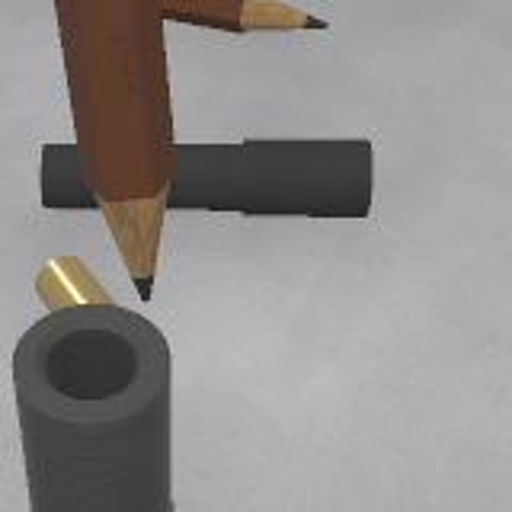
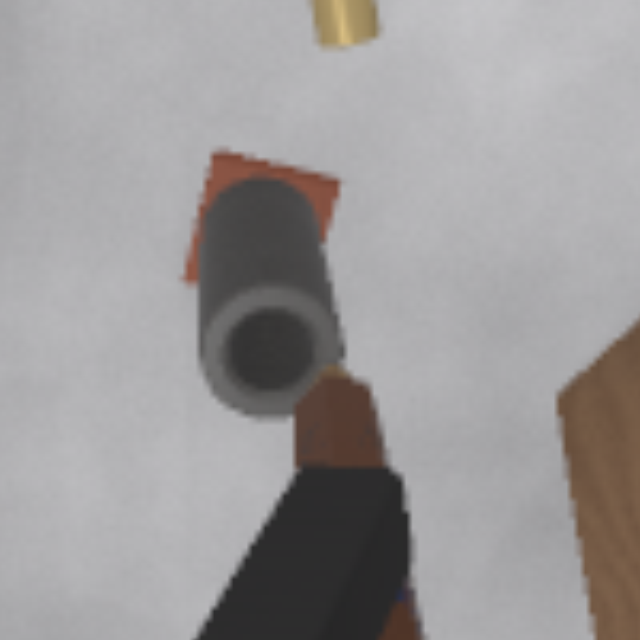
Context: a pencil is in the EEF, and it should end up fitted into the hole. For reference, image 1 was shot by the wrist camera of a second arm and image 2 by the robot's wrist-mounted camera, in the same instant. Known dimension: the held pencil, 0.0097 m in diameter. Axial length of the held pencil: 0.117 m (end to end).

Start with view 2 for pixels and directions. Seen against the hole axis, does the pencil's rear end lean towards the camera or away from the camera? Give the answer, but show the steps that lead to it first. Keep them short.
If it were straight, the pencil would be seen about 25° from end-on
It's seen about 19° from end-on
Its rear end leans 25 - 19 = 6° towards the camera, so its leading end points away from the camera
So: Towards
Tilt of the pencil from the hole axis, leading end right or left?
Right
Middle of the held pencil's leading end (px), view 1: (145, 299)
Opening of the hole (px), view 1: (91, 358)
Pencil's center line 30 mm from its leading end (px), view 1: (115, 60)
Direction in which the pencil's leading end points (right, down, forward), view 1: [0.15, 0.76, 0.64]
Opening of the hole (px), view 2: (272, 354)
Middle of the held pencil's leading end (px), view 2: (332, 364)
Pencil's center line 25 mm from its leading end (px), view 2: (340, 443)
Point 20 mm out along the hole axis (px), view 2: (281, 432)
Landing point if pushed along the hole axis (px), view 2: (327, 342)
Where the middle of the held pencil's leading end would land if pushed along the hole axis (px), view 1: (146, 337)
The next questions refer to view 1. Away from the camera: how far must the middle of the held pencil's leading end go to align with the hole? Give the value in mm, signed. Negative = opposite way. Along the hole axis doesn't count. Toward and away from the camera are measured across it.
-2.8
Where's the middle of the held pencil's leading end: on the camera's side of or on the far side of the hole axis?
Far side
